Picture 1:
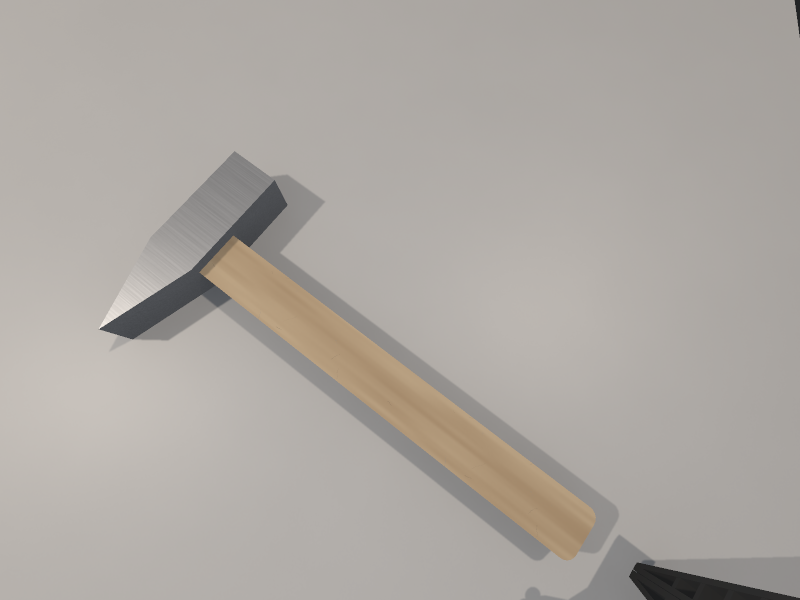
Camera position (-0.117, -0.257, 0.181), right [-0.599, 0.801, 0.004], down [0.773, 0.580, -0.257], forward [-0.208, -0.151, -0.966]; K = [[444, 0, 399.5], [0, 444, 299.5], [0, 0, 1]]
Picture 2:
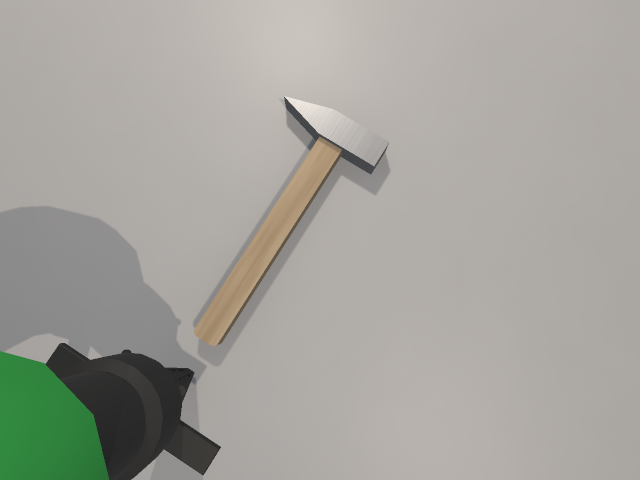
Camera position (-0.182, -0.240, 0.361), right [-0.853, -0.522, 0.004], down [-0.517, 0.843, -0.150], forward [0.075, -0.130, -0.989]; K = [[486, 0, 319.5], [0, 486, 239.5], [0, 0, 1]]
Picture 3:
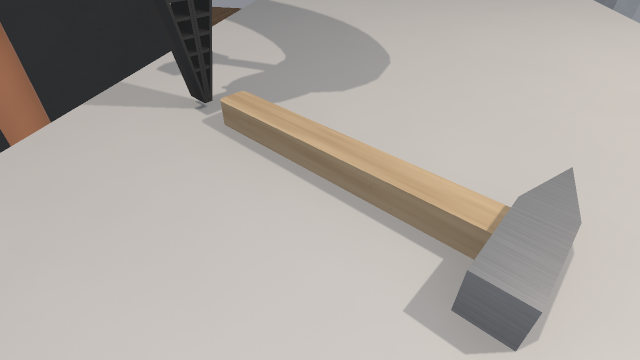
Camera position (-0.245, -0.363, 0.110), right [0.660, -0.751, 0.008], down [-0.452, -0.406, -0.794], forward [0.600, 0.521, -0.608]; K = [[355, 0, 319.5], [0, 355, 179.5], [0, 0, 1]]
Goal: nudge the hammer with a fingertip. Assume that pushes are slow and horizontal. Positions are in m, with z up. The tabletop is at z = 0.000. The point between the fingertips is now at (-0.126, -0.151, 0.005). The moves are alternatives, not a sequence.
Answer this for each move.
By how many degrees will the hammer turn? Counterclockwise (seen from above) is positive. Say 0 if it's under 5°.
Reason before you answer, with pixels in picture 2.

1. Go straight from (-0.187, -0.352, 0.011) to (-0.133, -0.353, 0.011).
Center of mass: (333, 147)
Path: (403, 187) to (341, 150)
Looking along the push, its line passes 0.001 m right of the center of mass.
That leaves almost no lever to turn it.
Answer: 0

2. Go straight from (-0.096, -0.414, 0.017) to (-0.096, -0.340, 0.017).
Center of mass: (333, 147)
Path: (340, 57) to (289, 136)
Looking along the push, its line passes 0.032 m right of the center of mass.
Pushing on the right turns it counterclockwise.
Answer: 39

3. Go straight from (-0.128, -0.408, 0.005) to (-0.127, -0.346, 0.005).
Center of mass: (333, 147)
Path: (371, 91) to (329, 156)
The line of the push goes through the center of mass.
That leaves almost no lever to turn it.
Answer: 0

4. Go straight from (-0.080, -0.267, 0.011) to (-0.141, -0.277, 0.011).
Center of mass: (333, 147)
Path: (218, 209) to (296, 241)
Looking along the push, its line passes 0.076 m right of the center of mass.
Pushing on the right turns it counterclockwise.
Answer: 22

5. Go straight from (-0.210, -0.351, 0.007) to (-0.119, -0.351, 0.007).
Center of mass: (333, 147)
Path: (427, 205) to (323, 143)
The line of the push goes through the center of mass.
That leaves almost no lever to turn it.
Answer: 0

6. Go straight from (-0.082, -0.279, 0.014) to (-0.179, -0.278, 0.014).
Center of mass: (333, 147)
Path: (229, 197) to (342, 266)
Looking along the push, its line passes 0.073 m right of the center of mass.
Pushing on the right turns it counterclockwise.
Answer: 44

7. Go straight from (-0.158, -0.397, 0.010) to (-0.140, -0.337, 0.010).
Center of mass: (333, 147)
Path: (399, 119) to (338, 172)
Looking along the push, its line passes 0.016 m left of the center of mass.
Pushing on the left turns it clockwise.
Answer: -47

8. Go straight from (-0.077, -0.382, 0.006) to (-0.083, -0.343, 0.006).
Center of mass: (333, 147)
Path: (298, 85) to (278, 129)
Looking along the push, its line passes 0.045 m right of the center of mass.
Pushing on the right turns it counterclockwise.
Answer: 29
